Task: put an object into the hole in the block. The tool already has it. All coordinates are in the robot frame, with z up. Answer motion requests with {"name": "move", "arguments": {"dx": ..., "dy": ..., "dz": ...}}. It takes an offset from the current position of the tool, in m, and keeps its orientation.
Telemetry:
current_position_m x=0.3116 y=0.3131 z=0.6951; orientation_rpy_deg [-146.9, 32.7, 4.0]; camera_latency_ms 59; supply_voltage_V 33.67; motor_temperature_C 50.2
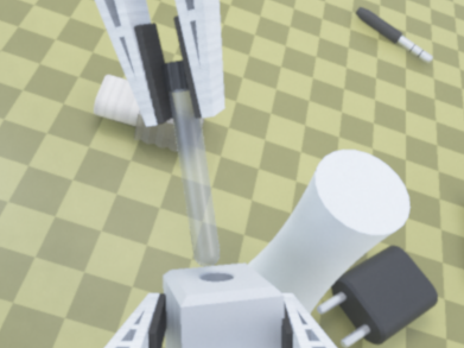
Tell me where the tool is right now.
x=0.3116 y=0.3131 z=0.6951
